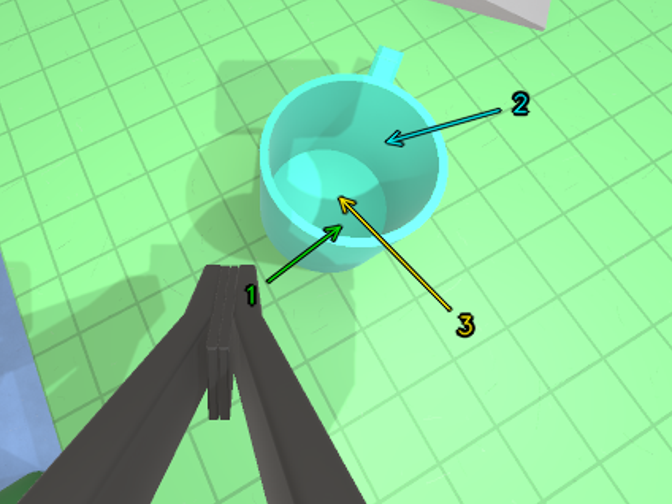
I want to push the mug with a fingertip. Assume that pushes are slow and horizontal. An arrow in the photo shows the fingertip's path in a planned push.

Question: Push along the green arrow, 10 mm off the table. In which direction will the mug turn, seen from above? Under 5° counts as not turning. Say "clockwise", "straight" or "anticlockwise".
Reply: anticlockwise
